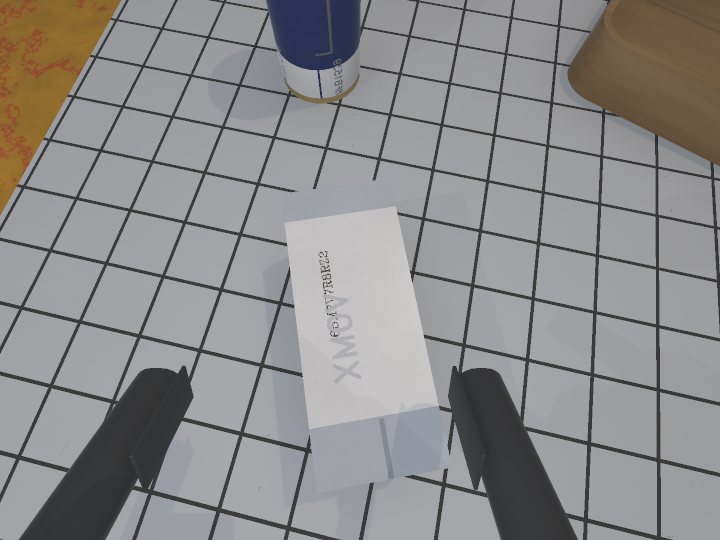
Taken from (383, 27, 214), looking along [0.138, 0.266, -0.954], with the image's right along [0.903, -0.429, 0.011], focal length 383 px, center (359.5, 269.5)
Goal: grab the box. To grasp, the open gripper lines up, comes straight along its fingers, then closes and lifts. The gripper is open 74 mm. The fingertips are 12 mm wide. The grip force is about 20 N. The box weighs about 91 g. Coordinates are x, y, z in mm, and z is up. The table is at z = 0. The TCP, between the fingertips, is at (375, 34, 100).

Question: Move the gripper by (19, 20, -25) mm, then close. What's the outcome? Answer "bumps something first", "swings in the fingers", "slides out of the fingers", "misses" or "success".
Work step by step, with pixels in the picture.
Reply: Open fingertips: (250, 307) and (452, 307)
Their height above the table: 75 mm
Way in: clear.
Between the pads: nothing. They close 5 mm to the side of it.
Answer: misses

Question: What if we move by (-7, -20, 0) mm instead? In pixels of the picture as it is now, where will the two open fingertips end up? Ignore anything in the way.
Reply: (188, 462) and (463, 461)

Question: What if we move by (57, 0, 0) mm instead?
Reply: (370, 297) and (611, 298)

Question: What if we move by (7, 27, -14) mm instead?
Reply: (204, 299) and (420, 299)

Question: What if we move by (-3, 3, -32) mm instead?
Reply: (216, 380) and (418, 380)
